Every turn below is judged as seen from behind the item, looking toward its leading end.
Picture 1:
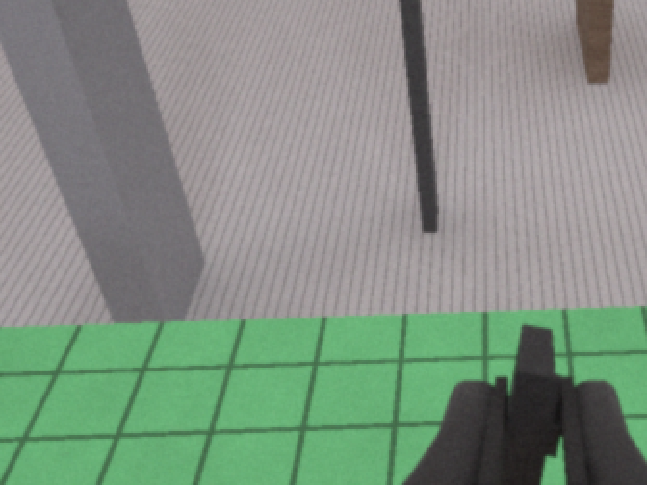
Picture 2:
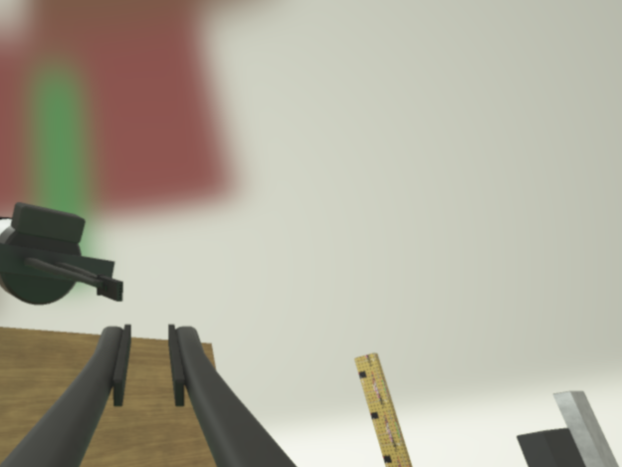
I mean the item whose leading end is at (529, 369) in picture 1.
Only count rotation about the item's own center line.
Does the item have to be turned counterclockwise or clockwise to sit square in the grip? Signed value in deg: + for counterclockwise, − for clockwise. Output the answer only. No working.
10
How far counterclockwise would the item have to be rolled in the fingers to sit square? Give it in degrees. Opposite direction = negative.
10
